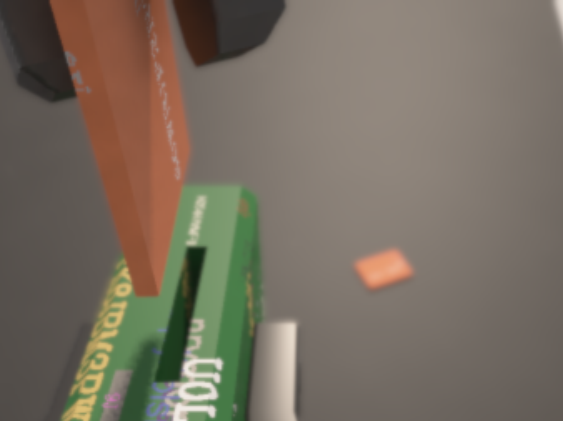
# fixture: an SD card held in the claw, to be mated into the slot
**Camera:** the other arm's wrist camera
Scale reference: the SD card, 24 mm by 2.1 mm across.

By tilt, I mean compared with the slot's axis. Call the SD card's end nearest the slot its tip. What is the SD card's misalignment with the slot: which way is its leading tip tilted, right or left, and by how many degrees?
Right, 2 degrees
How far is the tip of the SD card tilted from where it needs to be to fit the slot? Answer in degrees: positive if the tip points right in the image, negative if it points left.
+2°
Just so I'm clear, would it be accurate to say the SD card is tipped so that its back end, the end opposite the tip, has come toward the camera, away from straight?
Yes
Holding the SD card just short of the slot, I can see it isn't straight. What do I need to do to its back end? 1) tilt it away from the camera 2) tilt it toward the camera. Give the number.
1
